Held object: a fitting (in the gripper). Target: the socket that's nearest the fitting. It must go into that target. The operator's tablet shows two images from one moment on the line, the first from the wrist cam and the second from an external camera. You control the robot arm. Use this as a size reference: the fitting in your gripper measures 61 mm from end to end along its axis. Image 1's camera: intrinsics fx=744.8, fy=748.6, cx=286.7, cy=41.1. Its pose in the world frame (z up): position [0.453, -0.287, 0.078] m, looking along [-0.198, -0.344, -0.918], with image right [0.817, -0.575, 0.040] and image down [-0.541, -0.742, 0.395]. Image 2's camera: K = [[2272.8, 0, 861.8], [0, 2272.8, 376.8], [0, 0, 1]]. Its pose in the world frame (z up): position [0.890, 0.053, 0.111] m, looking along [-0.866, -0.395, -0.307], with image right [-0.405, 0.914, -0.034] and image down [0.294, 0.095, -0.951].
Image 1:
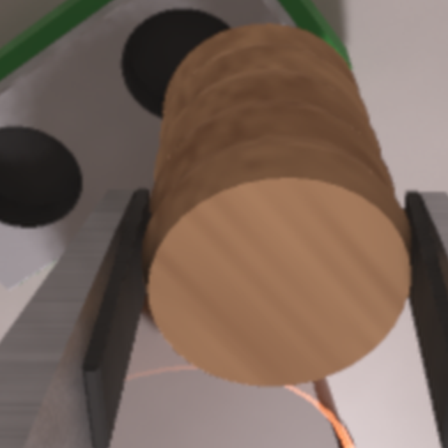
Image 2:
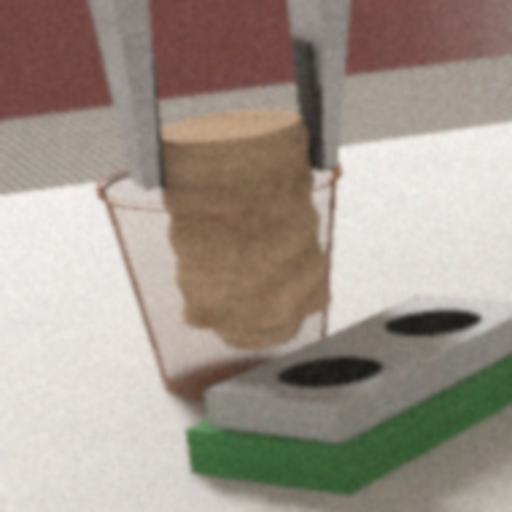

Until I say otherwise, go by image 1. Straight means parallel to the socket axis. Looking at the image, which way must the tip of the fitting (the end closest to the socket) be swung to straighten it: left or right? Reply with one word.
right
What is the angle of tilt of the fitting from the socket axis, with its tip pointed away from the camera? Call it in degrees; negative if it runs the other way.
0
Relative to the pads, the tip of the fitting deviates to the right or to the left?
left
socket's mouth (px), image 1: x=185, y=67
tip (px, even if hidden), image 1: x=261, y=95
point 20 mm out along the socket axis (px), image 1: x=177, y=108
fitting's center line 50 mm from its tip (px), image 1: x=276, y=241
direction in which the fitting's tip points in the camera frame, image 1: [-0.08, -0.39, 0.92]
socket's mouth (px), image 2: x=330, y=371
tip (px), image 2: x=262, y=339
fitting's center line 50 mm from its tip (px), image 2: x=234, y=163
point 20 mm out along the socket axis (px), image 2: x=323, y=303
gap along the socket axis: 12.6 mm
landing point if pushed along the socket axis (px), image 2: x=267, y=382
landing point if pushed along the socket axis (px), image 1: x=261, y=70
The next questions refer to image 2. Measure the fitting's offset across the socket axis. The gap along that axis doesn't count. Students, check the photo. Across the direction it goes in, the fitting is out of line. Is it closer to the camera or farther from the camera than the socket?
Closer
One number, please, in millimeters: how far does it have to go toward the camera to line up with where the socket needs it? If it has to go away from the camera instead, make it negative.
-3.9 mm
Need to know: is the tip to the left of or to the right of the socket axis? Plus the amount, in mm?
left, 17.3 mm
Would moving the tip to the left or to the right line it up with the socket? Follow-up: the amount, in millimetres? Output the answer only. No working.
right, 17.3 mm
